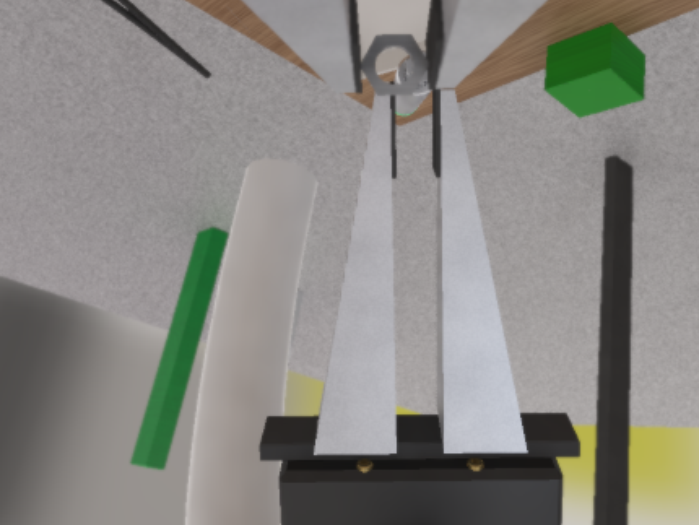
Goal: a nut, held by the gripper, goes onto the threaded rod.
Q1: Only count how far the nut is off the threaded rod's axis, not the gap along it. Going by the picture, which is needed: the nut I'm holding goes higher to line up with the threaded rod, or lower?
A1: higher
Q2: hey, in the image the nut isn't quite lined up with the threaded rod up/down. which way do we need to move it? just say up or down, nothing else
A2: up
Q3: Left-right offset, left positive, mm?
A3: 7 mm
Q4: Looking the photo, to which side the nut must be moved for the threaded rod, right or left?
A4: Right
